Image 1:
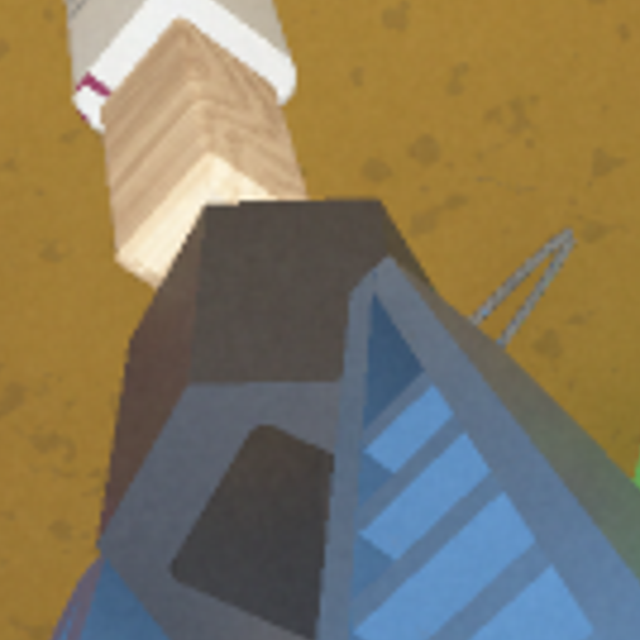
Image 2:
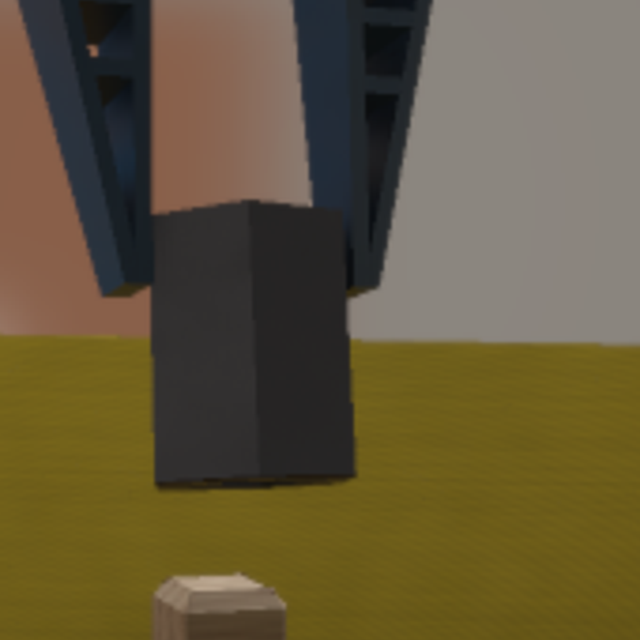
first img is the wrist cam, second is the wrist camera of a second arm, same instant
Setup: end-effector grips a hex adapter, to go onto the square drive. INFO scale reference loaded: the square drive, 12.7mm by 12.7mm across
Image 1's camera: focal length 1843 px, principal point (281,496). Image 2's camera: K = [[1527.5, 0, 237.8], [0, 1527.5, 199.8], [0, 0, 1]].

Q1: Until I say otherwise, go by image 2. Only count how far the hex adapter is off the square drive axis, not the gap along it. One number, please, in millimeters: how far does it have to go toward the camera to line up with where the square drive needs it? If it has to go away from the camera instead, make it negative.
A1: -3 mm

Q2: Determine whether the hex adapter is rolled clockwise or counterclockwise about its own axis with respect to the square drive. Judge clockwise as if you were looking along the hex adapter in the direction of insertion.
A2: counterclockwise

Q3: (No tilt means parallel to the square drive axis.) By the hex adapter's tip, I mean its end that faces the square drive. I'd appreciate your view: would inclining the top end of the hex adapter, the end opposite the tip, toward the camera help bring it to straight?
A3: Yes

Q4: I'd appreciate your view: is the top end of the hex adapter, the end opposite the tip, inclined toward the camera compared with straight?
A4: No

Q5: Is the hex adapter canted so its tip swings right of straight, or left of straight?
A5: Right

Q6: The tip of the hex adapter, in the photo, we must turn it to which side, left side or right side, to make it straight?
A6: left
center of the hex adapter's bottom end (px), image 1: (295,335)
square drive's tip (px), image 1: (220,257)
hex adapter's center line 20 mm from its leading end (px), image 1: (298,457)
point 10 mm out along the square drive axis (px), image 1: (233,319)
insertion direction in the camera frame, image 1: [-0.13, -0.60, 0.79]
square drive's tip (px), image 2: (218,582)
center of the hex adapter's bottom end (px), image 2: (253,484)
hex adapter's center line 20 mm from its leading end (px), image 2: (246,315)
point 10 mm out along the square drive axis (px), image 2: (220,497)
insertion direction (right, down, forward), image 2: [-0.01, 1.00, -0.06]
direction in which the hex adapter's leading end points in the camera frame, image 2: [0.04, 0.97, -0.23]
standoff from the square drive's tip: 12 mm
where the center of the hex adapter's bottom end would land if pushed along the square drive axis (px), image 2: (251,587)
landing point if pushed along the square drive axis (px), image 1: (276,260)
